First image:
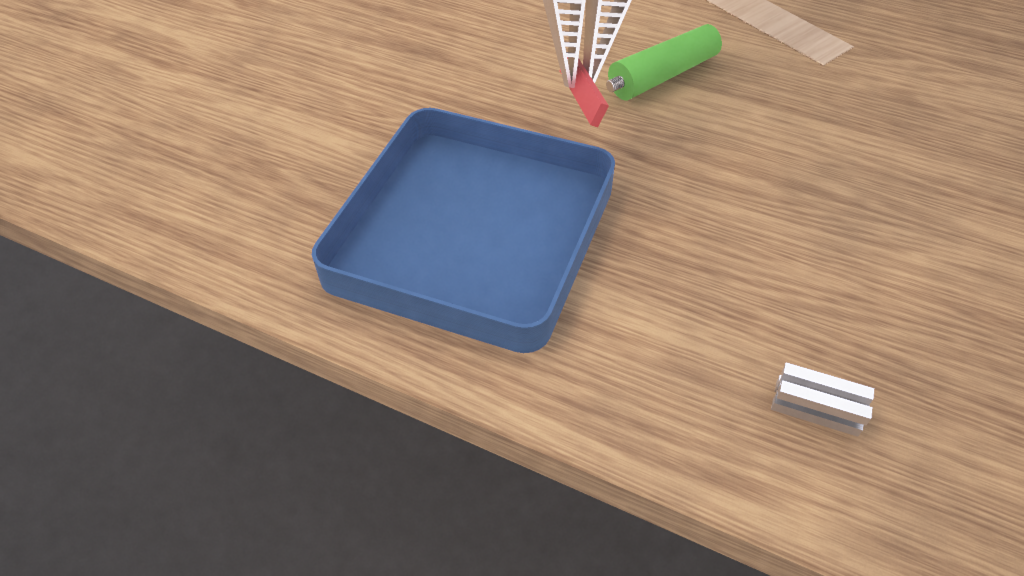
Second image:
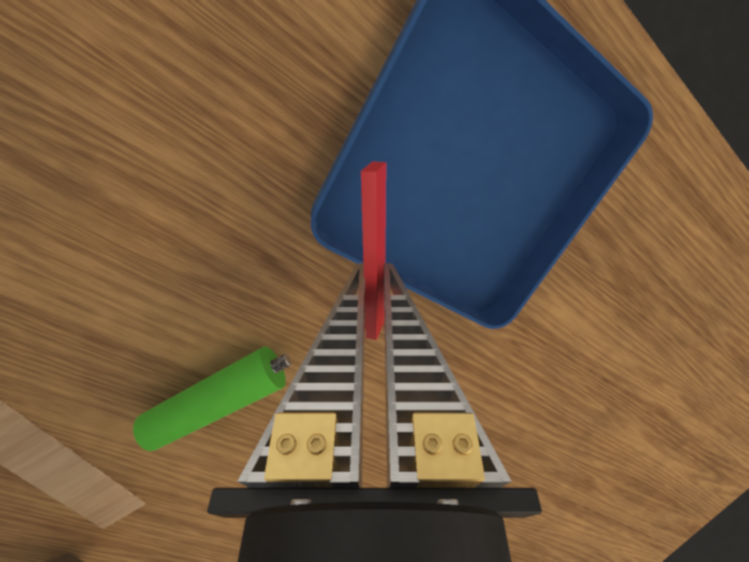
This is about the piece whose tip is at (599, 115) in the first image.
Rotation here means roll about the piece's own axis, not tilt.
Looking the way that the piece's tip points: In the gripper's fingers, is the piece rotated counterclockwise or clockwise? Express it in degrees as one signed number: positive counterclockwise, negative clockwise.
16
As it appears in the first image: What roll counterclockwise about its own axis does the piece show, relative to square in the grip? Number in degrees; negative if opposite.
-16
